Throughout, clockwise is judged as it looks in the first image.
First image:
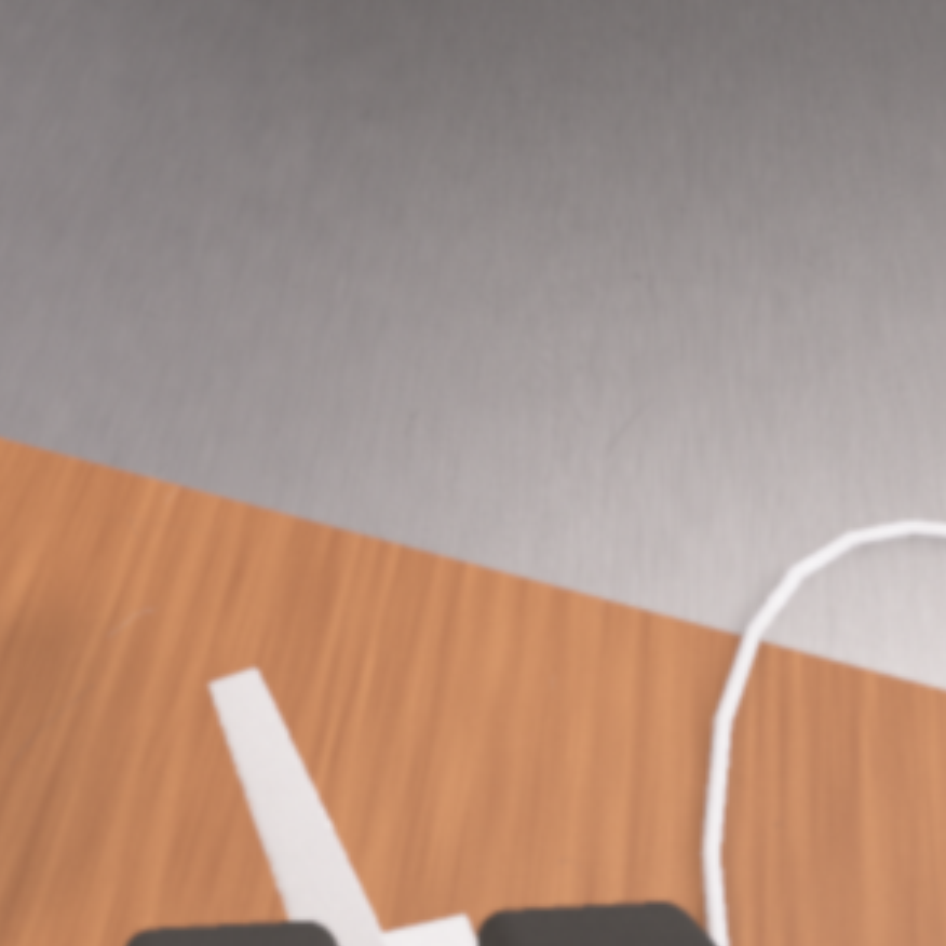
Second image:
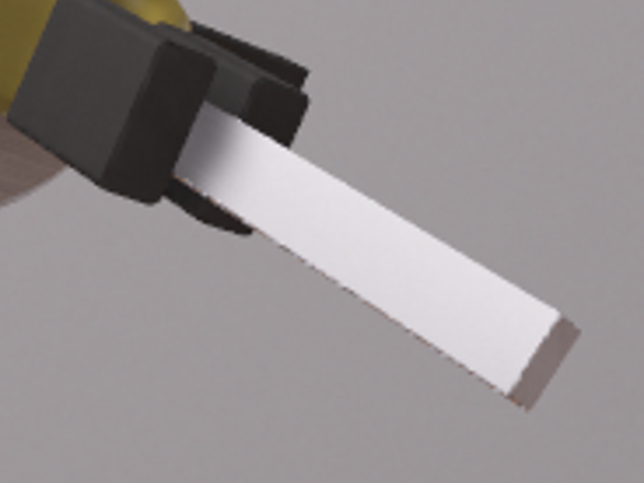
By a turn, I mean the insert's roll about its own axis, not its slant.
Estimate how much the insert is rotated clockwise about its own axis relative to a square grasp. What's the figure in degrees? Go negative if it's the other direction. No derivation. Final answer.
-15

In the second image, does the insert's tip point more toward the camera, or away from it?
toward

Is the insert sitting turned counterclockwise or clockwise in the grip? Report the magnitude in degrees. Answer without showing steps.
counterclockwise, 15°
